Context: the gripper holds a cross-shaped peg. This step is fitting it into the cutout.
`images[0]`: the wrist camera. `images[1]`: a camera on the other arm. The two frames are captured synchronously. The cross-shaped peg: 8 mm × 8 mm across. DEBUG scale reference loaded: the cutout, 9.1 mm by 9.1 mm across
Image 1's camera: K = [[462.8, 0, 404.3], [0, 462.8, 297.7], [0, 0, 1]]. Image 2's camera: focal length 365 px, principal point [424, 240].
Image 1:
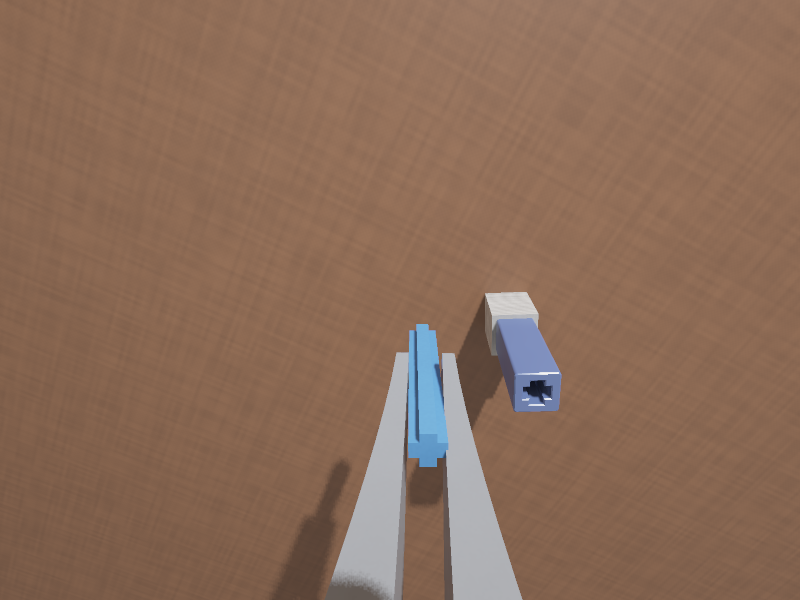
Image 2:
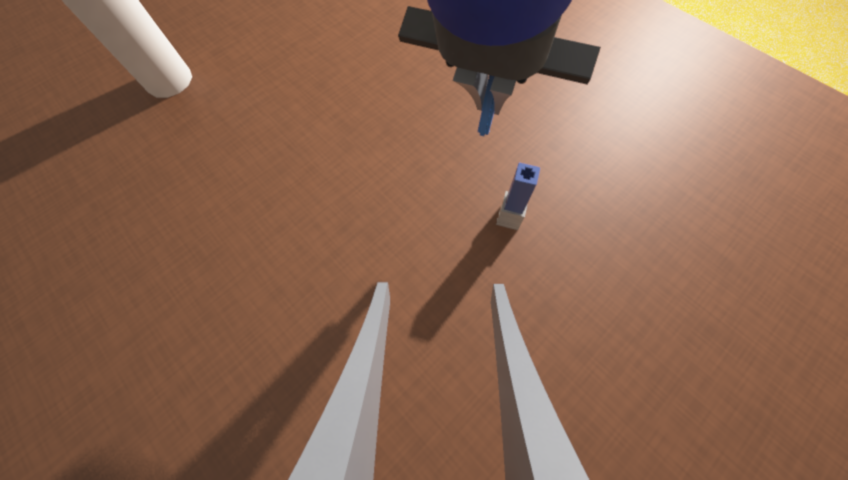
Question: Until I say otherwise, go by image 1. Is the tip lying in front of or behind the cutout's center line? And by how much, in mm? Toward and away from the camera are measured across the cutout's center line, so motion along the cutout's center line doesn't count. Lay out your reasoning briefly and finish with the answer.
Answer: Image 1: tip at [422, 335], cutout at [537, 393]
Image 2: tip at [483, 131], cutout at [527, 173]
Let g be the gap along the axis, d the offset away from image 1's camera, and s the offset to the right in image 1
s ≈ -31.6 mm
In image 1 it looks -26.7 mm out along the axis: 0.58 g + 0.8 d + 0.14 s = -26.7
In image 2 it looks 16.7 mm out along the axis: 0.59 g - 0.77 d + 0.25 s = 16.7
Solving: g = 2.8 mm, d = -29.8 mm
So: 29.8 mm in front

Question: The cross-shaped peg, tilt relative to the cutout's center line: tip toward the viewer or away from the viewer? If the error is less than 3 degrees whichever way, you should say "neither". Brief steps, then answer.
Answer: If it were straight, the cross-shaped peg would be seen about 27° from end-on
It's seen about 25° from end-on
Its tail end leans 27 - 25 = 2° toward the viewer, so its tip points away from the viewer
So: neither

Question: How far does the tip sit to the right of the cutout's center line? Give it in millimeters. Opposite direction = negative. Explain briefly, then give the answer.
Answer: Tip at [422, 335], cutout at [537, 393]
Gap along the axis ≈ 2.7 mm
Pushed straight in, it lands at [422, 331]
Its miss has a component of 99.4 px to the left
Scale that way ≈ 3.15 px/mm
Offset = 99.4 / 3.15 = 31.6 mm
So: -31.6
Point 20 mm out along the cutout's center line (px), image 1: [552, 432]
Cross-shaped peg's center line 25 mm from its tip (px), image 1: [424, 377]
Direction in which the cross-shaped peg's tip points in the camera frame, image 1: [0.01, -0.35, 0.94]
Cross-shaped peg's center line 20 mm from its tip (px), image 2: [488, 111]
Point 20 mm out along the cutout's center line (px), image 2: [535, 155]
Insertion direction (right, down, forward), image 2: [0.03, 0.39, 0.92]
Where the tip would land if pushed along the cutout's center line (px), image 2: [482, 134]
